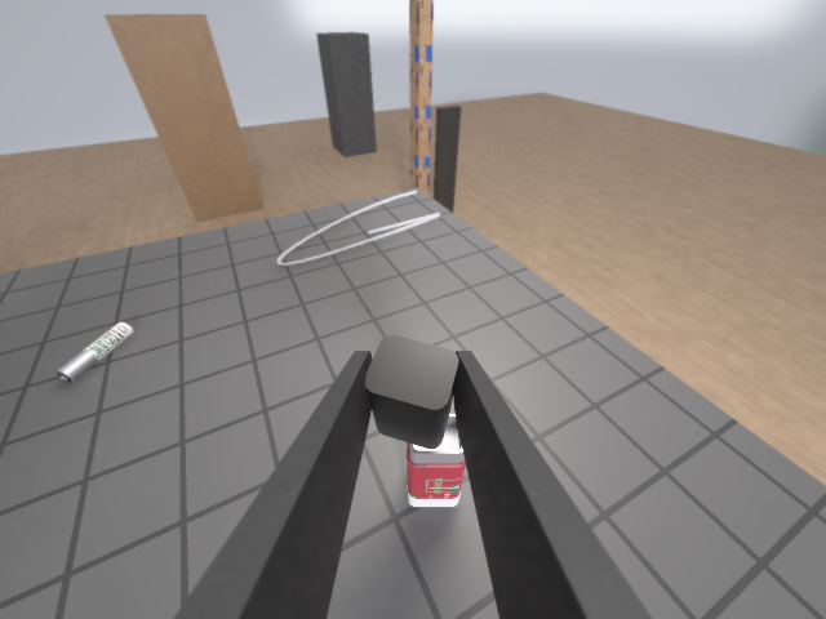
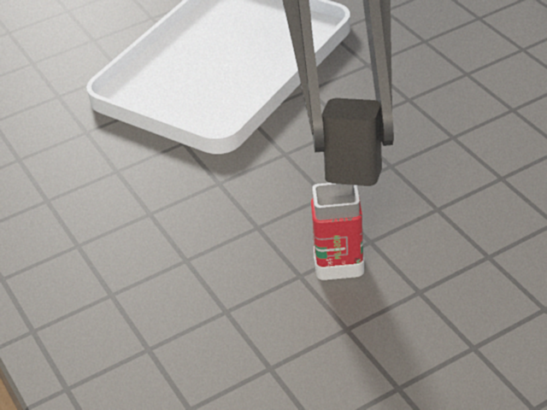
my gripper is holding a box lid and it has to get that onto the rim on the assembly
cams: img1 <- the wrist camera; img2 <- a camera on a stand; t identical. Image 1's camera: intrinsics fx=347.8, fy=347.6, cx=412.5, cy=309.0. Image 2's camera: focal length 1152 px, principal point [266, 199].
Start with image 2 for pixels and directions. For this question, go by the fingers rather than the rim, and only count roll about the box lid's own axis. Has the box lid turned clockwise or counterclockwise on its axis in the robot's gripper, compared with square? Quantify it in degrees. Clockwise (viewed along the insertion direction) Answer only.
clockwise, 17°
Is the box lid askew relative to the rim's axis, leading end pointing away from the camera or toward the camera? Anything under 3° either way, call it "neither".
toward
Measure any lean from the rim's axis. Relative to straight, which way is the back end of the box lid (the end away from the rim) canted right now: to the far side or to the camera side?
Far side
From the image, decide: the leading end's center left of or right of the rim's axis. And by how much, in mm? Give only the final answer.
right, 9 mm
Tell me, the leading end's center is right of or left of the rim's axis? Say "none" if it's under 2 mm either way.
right
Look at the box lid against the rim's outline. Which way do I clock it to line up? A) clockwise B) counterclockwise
B
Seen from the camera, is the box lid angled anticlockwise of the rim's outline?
No
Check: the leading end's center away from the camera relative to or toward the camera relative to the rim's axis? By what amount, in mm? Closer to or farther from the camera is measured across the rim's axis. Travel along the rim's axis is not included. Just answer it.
away, 1 mm
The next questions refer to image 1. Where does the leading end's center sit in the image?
[414, 415]
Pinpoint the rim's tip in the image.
[436, 432]
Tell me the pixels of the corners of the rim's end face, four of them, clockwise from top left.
[409, 414], [461, 414], [466, 452], [409, 453]
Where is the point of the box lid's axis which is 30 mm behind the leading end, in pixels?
[412, 376]
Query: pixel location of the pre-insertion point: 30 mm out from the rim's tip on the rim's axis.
[440, 384]
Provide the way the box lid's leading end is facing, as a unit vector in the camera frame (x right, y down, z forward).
[0.02, 0.63, 0.78]
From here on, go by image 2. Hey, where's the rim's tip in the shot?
[335, 194]
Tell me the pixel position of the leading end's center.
[353, 174]
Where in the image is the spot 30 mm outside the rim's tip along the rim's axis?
[333, 144]
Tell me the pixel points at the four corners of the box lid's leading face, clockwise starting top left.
[332, 161], [383, 165], [375, 187], [323, 183]
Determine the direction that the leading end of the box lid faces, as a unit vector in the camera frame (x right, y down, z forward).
[0.07, 0.84, 0.53]
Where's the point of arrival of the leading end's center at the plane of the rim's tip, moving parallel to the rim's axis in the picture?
[354, 192]
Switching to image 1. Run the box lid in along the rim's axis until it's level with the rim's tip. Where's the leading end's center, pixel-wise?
[414, 432]
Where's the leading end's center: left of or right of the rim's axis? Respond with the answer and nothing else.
left
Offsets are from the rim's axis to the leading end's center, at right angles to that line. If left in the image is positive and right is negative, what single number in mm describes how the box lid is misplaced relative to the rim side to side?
+9 mm
